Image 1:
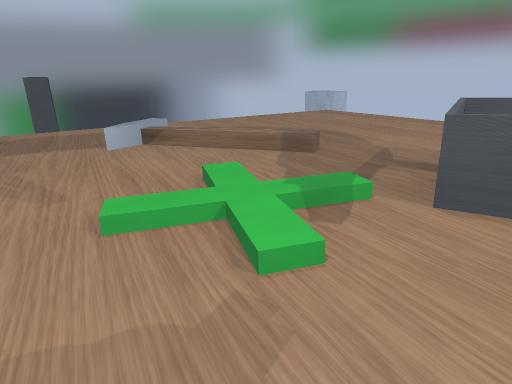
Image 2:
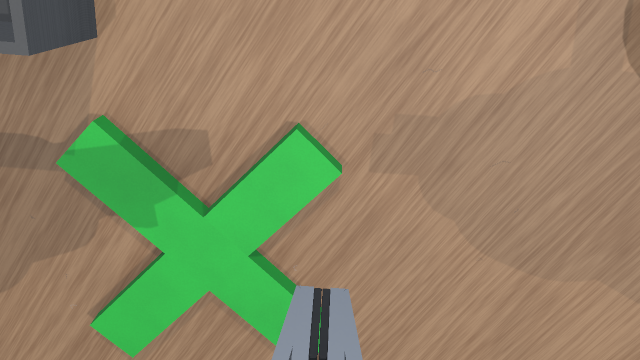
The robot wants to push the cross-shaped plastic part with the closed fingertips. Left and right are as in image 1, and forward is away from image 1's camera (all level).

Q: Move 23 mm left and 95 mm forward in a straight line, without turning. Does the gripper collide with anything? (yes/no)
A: no
